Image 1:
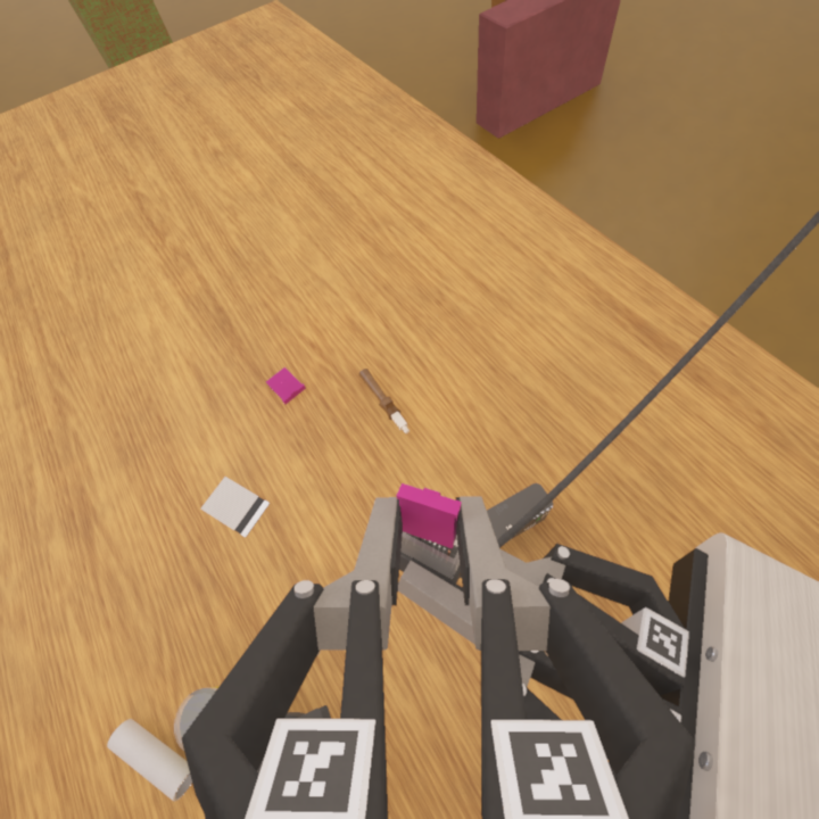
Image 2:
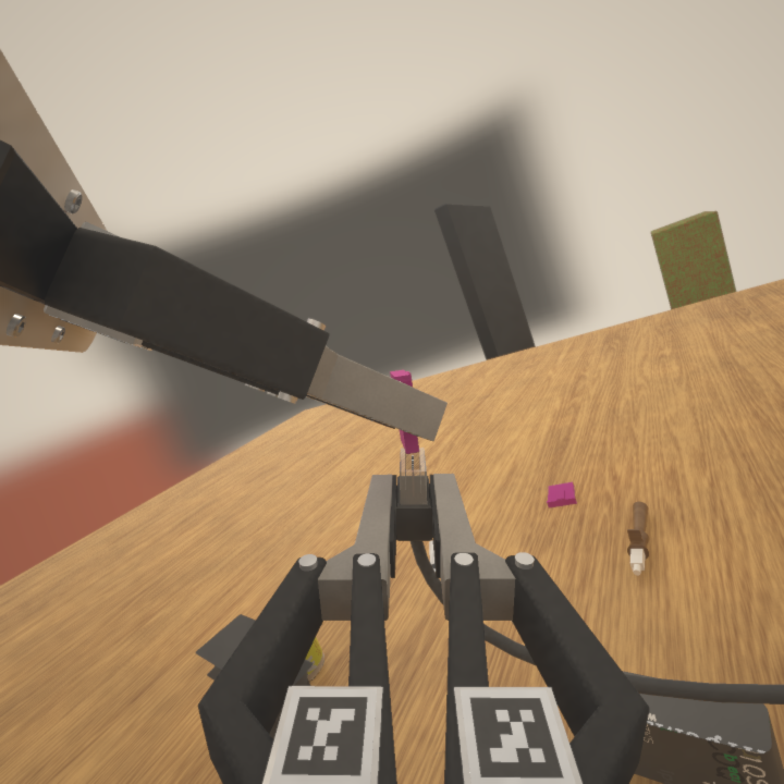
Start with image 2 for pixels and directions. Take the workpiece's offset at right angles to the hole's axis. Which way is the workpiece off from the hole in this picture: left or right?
left
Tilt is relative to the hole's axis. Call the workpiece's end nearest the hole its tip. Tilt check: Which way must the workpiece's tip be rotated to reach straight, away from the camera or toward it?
The tip must be rotated 4° away from the camera.
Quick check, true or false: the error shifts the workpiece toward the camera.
False
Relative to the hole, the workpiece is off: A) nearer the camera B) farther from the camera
B
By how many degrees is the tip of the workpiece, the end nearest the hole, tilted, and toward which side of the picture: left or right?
7° to the right
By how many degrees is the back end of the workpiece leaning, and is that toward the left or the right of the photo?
7°, toward the left.
